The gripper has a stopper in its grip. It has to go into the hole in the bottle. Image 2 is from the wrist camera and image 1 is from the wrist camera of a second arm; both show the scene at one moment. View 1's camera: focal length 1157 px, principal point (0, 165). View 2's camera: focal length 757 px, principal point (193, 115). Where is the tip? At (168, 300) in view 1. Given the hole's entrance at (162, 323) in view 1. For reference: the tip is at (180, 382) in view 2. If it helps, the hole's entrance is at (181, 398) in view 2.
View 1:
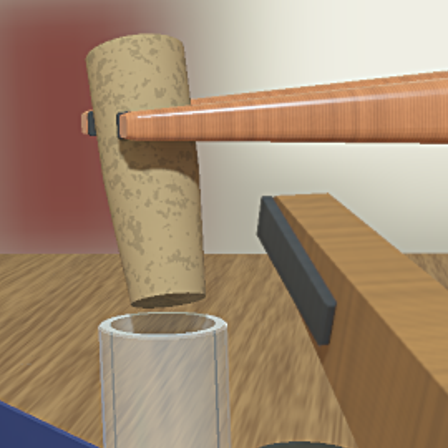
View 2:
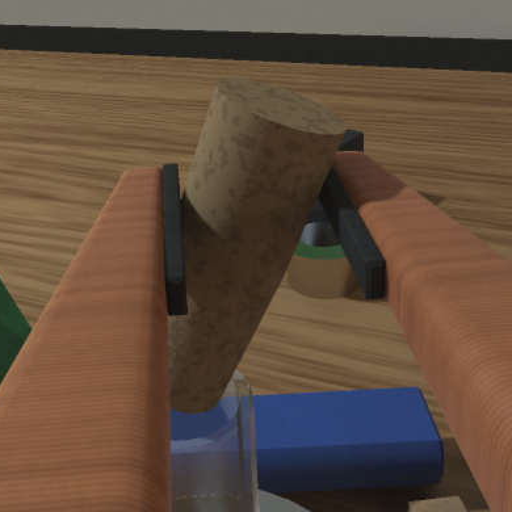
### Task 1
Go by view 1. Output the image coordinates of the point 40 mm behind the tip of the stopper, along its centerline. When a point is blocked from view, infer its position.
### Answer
(138, 79)
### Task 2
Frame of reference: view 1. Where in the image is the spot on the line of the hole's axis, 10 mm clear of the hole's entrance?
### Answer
(160, 264)
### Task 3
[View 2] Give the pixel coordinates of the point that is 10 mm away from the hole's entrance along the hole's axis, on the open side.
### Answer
(176, 341)
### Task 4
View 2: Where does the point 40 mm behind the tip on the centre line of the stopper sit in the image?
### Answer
(269, 137)
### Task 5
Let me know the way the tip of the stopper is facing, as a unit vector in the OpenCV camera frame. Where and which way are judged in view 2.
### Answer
[-0.30, 0.91, 0.30]
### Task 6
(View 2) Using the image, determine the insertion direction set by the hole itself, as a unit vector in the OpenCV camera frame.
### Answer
[0.07, 0.94, 0.32]
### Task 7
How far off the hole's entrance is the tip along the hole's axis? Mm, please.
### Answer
3.8 mm
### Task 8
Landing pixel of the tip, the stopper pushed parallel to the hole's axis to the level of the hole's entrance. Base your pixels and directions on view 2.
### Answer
(182, 403)
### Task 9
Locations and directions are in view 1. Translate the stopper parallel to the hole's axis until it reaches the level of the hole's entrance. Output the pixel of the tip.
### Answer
(169, 322)
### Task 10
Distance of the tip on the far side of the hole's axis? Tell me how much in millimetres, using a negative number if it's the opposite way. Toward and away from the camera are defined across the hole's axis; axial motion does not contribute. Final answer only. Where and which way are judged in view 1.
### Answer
0.4
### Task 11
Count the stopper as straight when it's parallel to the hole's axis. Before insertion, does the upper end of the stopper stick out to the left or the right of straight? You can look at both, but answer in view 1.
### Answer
left
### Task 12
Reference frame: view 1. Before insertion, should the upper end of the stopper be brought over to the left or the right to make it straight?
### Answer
right
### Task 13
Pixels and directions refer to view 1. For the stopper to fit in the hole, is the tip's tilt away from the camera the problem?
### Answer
No
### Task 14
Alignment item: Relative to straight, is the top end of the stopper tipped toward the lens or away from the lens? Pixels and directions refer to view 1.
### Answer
The top end is tipped 21° away from the lens.
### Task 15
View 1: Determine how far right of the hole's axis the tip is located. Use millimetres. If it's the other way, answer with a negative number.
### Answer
1.1
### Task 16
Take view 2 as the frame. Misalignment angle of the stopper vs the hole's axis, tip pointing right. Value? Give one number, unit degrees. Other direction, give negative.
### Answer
-21
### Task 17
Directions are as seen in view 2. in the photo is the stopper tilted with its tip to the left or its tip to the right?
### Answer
left
